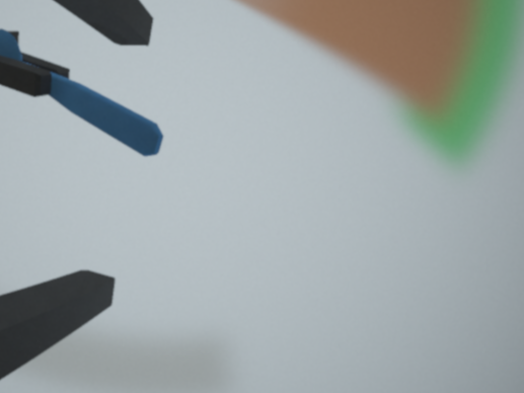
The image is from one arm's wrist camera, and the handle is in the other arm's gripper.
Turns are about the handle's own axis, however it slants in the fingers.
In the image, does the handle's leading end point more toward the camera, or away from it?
toward

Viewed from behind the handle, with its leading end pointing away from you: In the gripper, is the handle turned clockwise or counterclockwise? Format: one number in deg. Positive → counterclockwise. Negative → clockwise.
5
